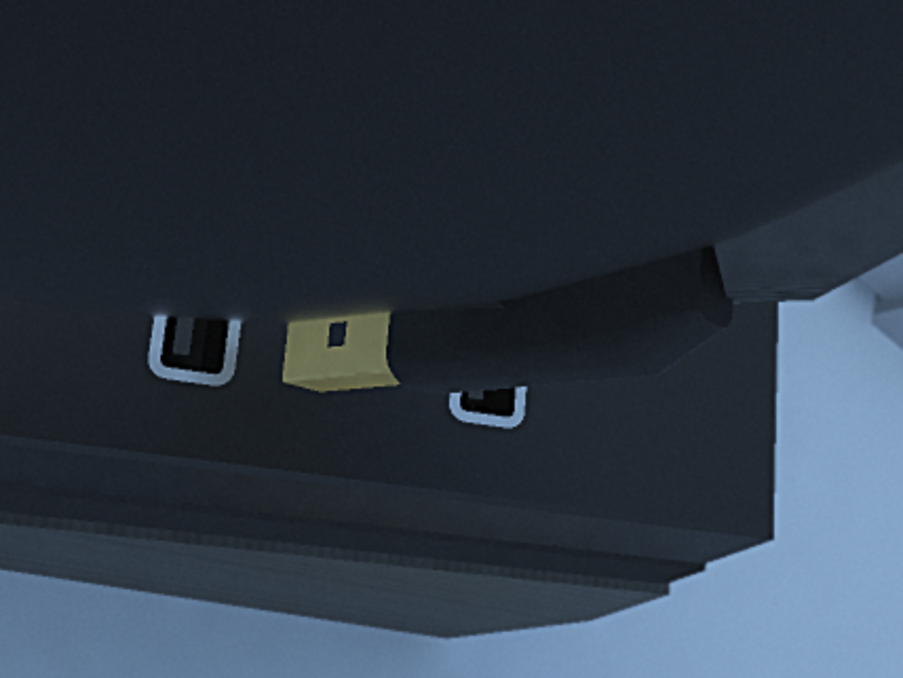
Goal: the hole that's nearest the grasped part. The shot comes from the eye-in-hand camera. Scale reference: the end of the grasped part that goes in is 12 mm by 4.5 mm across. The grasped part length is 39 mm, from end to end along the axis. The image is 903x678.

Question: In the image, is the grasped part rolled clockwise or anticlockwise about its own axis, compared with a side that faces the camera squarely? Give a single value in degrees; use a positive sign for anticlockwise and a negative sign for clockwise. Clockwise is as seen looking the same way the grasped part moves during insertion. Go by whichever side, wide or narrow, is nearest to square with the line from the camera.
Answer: -18
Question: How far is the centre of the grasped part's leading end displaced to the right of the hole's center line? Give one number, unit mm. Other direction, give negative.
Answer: 6.3
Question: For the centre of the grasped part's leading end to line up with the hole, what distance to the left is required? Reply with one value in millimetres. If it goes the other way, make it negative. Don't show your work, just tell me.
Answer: 6.3
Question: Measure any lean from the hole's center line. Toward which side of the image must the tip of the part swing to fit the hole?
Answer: Right
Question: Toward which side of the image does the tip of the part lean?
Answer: Left
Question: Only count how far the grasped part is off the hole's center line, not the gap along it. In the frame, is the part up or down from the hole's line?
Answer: It's down from the line in the frame.
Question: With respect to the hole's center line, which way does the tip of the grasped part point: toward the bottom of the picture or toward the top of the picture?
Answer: Up
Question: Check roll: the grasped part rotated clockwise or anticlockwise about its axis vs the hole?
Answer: Anticlockwise
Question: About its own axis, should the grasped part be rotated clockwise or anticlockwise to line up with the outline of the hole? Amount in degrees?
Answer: 3 degrees clockwise
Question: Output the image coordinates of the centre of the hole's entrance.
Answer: (200, 300)
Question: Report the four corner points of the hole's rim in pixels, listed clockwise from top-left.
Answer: (179, 225), (240, 236), (222, 375), (159, 366)
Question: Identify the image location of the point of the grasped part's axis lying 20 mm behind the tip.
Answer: (502, 290)
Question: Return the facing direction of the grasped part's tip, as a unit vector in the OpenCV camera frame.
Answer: [-0.85, 0.11, 0.51]
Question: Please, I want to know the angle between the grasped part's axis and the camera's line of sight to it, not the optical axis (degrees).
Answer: 45
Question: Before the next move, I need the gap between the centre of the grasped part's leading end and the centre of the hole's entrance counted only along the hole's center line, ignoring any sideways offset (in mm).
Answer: 13.6
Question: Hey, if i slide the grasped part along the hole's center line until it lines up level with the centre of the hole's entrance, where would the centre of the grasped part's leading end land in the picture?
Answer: (270, 356)
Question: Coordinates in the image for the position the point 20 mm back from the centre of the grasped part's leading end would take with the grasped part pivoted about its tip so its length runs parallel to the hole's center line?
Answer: (377, 238)
